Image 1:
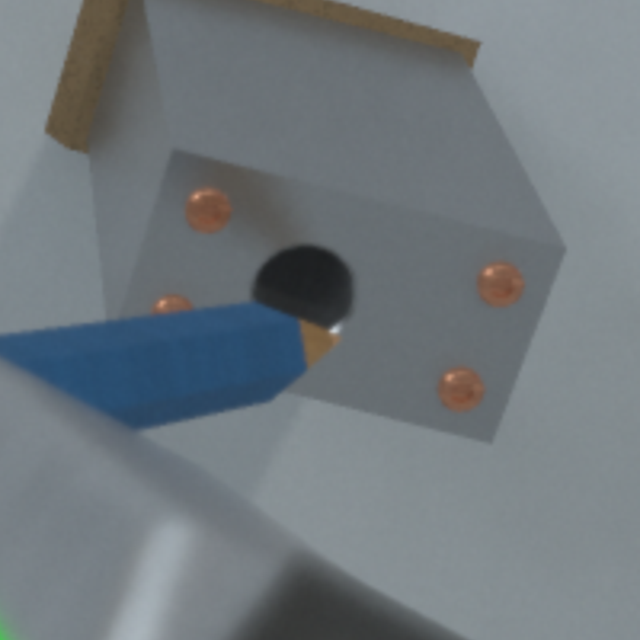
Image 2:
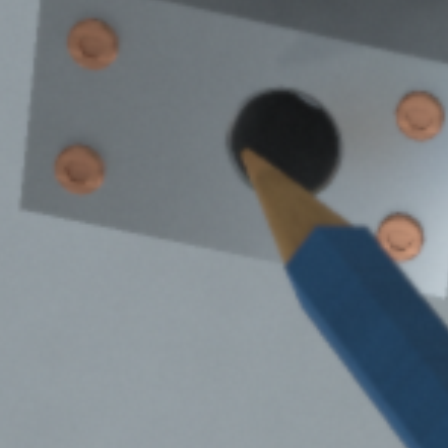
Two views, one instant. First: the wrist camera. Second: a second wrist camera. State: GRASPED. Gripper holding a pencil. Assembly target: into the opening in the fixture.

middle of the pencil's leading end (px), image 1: (335, 338)
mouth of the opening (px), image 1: (304, 294)
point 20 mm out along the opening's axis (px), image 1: (325, 369)
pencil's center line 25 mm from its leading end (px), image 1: (250, 353)
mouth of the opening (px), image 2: (284, 145)
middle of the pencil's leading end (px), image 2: (246, 154)
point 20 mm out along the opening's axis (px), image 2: (258, 193)
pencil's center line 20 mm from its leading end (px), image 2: (325, 256)
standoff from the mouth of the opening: 9.1 mm
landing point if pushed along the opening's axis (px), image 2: (258, 133)
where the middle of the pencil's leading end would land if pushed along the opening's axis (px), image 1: (325, 305)
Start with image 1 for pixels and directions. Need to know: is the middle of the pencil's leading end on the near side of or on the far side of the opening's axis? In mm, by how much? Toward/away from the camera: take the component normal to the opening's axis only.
1.9 mm to the far side
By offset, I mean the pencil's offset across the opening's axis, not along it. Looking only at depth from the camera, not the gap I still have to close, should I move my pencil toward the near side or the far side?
Toward the near side.
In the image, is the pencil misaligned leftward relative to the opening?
No
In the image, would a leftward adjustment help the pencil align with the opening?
Yes
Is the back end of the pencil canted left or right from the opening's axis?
left
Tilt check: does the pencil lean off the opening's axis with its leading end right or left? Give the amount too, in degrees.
19 degrees right
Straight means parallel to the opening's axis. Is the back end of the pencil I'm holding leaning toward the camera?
Yes.
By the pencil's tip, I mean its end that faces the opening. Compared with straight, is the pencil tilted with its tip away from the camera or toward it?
It's tilted with its tip away from the camera.
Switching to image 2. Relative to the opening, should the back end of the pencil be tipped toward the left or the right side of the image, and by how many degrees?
Toward the left side, 26 degrees
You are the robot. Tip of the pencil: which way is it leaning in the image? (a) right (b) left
b
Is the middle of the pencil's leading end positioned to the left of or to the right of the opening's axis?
left
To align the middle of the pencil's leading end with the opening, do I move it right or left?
right
